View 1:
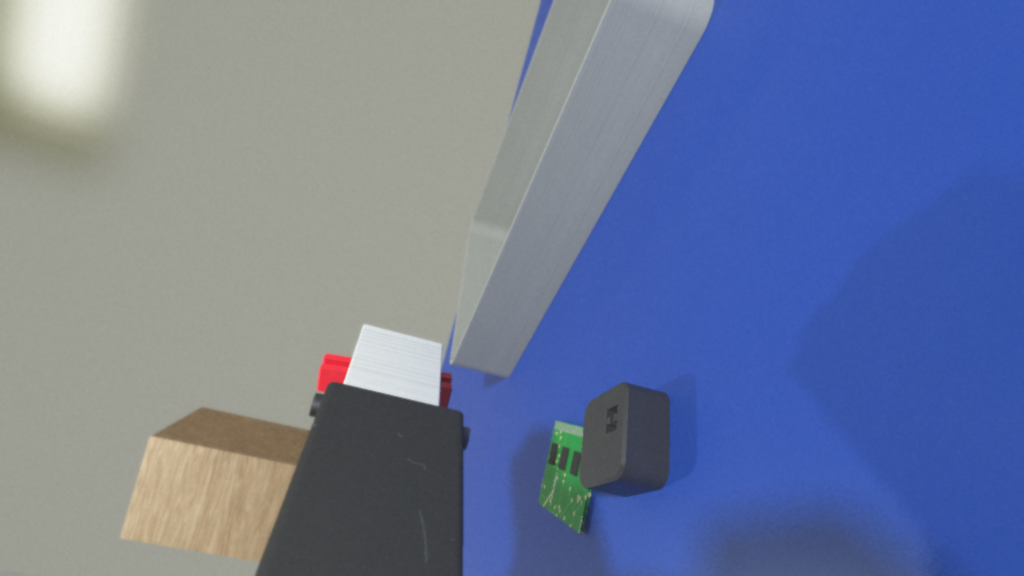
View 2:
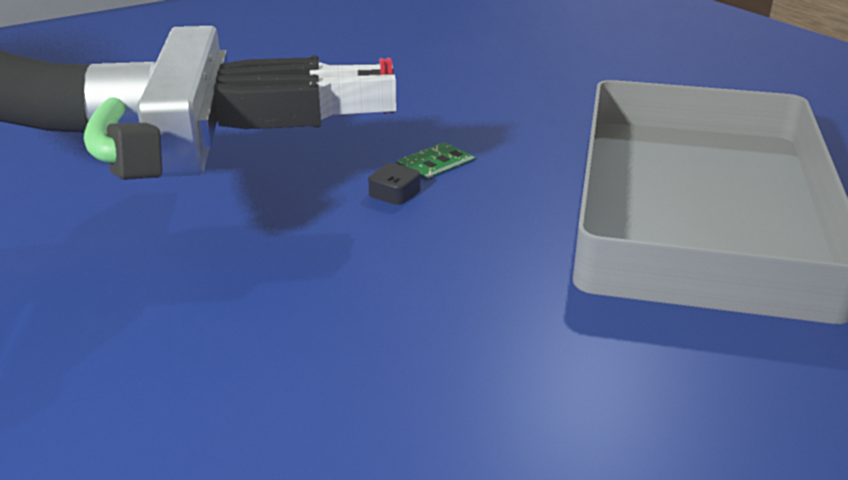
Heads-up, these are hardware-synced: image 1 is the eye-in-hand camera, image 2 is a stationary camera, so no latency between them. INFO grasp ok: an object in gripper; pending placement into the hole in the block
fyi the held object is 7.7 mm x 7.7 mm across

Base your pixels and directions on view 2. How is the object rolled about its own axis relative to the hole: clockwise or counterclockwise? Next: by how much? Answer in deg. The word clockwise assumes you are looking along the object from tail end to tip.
38° counterclockwise

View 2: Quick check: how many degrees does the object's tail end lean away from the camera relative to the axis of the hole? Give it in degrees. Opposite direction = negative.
5

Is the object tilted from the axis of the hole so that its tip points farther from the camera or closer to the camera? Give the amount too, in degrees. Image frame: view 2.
5° closer

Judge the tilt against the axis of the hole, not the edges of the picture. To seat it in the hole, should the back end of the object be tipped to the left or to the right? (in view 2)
right

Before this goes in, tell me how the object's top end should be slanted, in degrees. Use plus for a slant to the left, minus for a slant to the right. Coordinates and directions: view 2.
-2°

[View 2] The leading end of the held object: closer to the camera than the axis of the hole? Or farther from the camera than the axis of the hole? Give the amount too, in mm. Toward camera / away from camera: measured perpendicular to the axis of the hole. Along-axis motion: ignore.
2.1 mm farther

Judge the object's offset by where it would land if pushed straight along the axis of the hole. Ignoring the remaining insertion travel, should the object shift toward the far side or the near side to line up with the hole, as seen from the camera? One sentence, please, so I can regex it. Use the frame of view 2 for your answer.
It should shift toward the near side.

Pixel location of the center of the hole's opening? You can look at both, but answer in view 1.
[610, 418]

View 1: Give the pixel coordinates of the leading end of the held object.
[449, 391]

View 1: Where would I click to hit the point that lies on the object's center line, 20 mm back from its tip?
[381, 381]

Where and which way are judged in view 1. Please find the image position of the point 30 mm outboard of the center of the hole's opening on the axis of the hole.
[521, 397]

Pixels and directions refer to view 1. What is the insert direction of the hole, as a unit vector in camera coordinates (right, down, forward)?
[0.95, 0.26, 0.19]

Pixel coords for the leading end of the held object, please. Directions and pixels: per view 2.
[388, 112]

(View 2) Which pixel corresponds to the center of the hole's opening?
[394, 179]

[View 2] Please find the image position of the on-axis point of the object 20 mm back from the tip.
[386, 84]

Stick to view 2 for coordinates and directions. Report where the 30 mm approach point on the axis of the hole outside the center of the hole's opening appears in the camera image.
[393, 141]

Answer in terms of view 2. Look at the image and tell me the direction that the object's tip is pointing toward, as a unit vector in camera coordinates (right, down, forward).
[0.03, 0.89, 0.46]

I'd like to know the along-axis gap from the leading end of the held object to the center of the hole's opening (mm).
51.8

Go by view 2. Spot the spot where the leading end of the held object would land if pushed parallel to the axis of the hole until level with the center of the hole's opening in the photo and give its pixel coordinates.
[390, 177]

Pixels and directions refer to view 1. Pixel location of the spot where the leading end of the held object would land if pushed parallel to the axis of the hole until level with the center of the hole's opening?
[609, 430]

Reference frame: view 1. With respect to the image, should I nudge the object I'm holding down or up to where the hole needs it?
up
